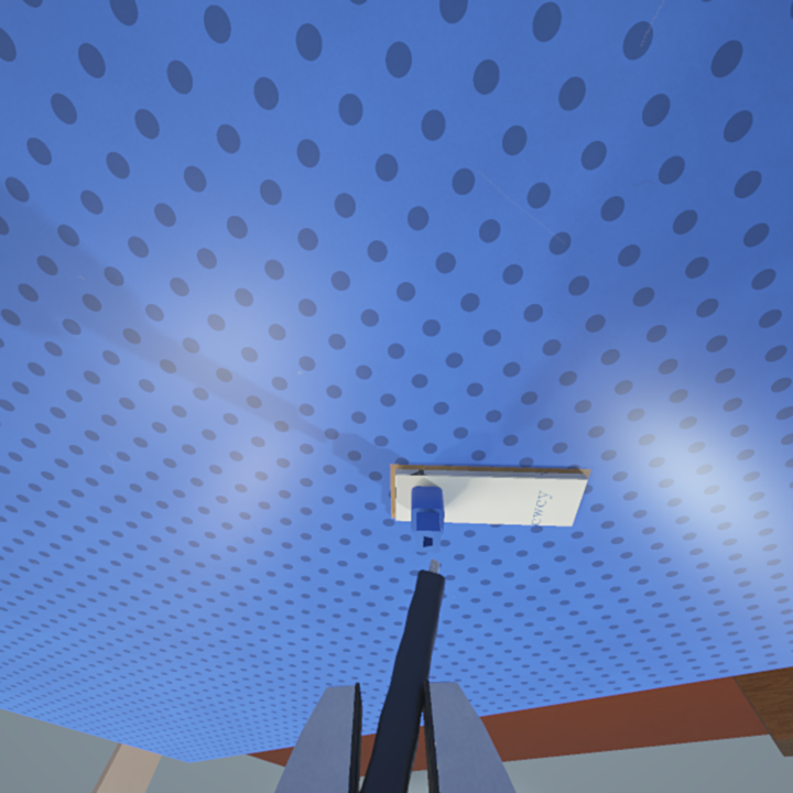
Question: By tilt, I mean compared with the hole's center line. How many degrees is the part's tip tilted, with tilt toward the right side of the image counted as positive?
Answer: 13°
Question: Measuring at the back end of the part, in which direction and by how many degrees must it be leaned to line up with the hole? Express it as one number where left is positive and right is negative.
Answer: -13°
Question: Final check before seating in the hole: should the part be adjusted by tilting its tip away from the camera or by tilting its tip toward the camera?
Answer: It should be adjusted by tilting its tip 5° toward the camera.
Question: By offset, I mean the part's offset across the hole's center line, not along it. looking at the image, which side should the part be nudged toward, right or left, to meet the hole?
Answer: left
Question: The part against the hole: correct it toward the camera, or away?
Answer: toward the camera
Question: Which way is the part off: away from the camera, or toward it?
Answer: away
